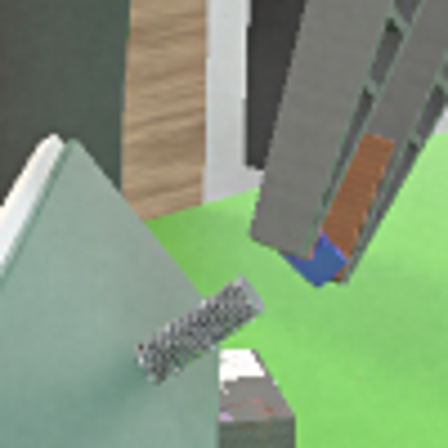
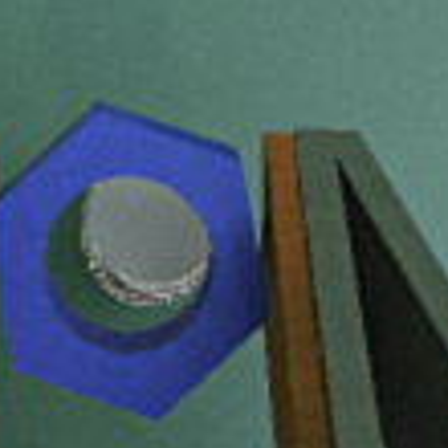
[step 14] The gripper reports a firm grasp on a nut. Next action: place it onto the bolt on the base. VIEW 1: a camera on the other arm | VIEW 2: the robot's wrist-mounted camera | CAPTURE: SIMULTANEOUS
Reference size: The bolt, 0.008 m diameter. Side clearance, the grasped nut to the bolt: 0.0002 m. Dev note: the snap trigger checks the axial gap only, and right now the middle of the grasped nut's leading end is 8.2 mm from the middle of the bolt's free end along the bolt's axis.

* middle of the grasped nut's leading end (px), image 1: [289, 259]
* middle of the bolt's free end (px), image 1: [252, 293]
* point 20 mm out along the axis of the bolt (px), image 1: [349, 227]
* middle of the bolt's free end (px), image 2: [156, 213]
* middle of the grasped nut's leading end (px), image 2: [127, 246]
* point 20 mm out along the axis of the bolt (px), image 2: [165, 183]
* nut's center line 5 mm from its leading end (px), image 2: [128, 259]
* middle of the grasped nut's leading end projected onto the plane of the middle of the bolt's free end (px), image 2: [125, 255]
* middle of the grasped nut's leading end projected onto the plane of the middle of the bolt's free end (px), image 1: [250, 285]

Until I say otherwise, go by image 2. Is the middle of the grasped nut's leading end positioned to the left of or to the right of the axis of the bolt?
left

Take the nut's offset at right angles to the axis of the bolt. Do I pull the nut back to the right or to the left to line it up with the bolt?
right

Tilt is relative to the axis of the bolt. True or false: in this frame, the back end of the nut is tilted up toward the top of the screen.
False

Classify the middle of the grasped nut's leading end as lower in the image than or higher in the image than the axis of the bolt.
lower

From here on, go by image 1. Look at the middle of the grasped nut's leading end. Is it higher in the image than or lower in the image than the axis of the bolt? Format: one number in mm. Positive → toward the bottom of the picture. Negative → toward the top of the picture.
-1.3

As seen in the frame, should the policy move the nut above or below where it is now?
Below
